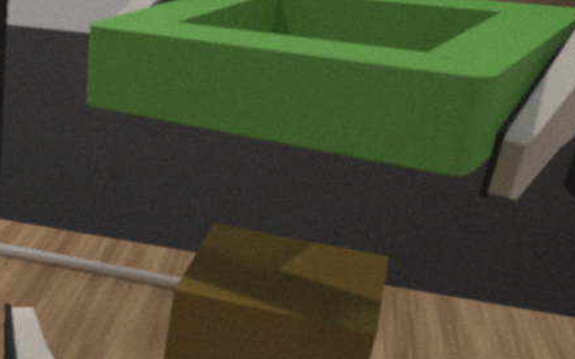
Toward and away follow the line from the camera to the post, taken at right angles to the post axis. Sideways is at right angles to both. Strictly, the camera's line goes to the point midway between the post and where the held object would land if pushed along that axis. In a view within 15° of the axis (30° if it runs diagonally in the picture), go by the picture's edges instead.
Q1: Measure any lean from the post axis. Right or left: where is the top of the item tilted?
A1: left

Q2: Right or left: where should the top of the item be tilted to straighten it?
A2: right

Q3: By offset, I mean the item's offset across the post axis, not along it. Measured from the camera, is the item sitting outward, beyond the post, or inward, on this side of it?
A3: Outward
